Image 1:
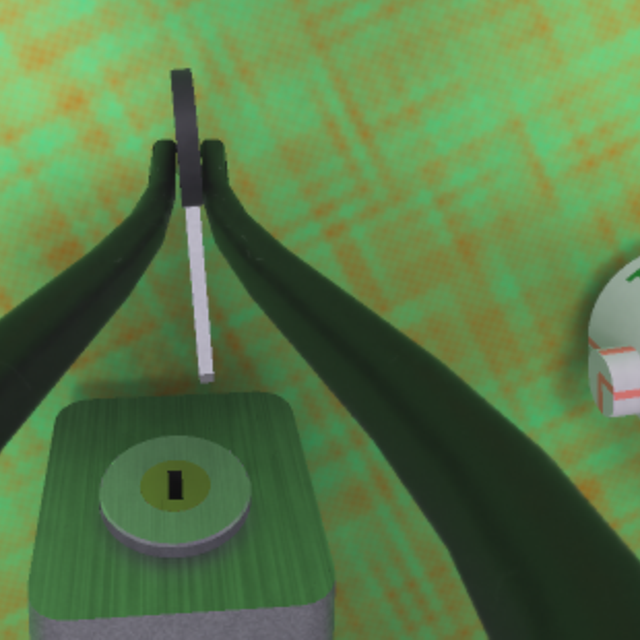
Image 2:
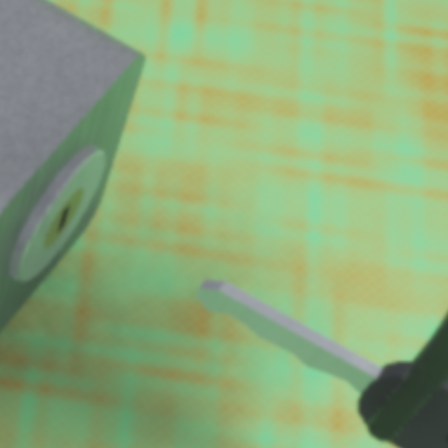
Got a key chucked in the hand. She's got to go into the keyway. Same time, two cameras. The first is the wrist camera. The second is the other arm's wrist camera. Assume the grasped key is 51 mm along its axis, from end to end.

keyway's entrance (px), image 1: (175, 484)
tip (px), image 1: (206, 379)
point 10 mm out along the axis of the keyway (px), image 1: (174, 435)
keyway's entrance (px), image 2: (63, 218)
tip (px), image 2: (199, 287)
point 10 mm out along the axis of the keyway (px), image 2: (109, 247)
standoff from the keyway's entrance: 28.3 mm
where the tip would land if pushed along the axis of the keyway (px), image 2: (57, 200)
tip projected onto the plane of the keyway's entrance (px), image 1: (206, 531)

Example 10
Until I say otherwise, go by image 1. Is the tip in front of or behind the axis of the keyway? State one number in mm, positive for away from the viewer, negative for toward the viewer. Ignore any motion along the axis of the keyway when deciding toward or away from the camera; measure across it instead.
-10.8

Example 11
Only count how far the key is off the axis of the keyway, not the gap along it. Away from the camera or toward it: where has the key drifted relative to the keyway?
Toward it

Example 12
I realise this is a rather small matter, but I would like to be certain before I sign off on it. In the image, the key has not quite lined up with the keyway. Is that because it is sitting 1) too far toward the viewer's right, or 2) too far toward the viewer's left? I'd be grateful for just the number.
1

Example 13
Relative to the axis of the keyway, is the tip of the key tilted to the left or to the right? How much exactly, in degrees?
right, 4°

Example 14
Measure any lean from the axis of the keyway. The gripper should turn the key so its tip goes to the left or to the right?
So the tip goes to the left.

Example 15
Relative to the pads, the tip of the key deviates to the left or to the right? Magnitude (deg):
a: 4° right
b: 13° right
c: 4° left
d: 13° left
a

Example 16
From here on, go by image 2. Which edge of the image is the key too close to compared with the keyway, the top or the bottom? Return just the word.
top
